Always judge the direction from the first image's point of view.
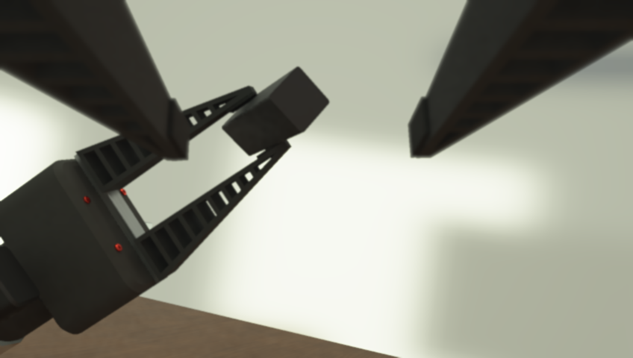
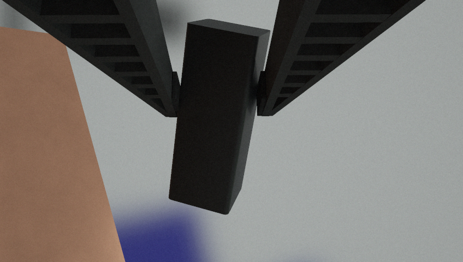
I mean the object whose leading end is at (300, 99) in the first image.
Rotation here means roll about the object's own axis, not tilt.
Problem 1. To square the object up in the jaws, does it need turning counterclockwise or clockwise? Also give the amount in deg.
17° clockwise

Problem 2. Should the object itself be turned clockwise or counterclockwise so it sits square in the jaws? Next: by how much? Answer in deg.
17° clockwise
